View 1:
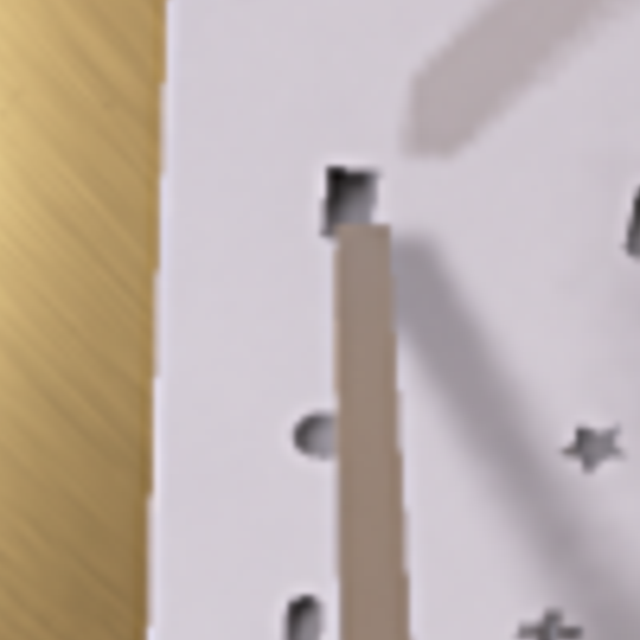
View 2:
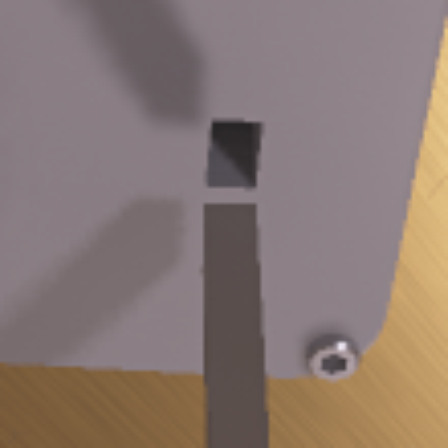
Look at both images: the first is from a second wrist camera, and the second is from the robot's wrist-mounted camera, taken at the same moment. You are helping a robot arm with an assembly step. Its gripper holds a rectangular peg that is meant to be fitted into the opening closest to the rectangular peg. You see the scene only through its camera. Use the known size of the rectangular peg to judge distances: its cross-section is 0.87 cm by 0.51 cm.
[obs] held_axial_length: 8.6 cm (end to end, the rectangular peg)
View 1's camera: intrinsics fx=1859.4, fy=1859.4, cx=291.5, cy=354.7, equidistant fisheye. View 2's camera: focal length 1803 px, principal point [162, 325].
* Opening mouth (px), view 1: [350, 204]
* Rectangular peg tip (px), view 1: [360, 259]
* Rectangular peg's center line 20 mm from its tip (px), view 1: [365, 401]
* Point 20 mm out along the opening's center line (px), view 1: [357, 327]
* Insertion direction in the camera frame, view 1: [-0.01, -0.64, 0.77]
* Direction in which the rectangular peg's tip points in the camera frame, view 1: [0.00, -0.67, 0.74]
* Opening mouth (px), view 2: [233, 154]
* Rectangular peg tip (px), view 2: [229, 237]
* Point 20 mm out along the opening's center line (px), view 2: [235, 286]
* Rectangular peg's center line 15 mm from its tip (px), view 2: [232, 338]
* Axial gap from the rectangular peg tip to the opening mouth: 11.4 mm
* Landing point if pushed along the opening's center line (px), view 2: [228, 165]
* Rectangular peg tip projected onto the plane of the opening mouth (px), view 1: [356, 192]
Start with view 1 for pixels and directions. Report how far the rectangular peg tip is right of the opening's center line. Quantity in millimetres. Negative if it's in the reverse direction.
0.7
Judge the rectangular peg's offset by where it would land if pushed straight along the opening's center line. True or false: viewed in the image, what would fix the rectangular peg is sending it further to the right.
False
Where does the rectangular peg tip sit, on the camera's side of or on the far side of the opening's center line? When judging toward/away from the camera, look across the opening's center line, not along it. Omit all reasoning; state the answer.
Camera's side
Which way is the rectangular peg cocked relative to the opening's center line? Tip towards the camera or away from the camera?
Towards
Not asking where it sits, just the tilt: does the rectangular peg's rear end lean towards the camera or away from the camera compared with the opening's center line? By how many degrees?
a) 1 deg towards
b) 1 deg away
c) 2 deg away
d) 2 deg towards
c
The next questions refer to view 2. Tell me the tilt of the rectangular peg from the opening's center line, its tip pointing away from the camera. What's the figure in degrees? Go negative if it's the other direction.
2
